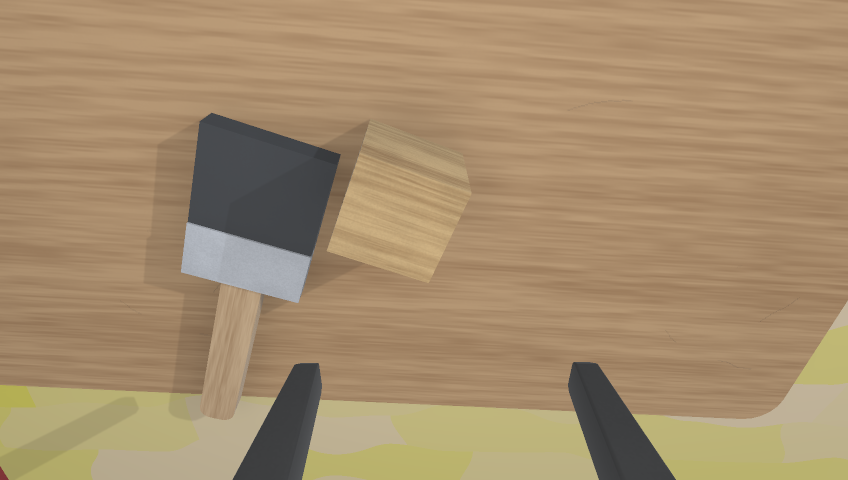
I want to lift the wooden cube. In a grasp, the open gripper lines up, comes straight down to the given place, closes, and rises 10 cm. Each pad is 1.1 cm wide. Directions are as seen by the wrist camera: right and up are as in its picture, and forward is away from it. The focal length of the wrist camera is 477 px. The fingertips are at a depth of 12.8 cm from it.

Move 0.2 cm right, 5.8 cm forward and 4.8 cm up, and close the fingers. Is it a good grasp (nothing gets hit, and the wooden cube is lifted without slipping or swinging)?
No
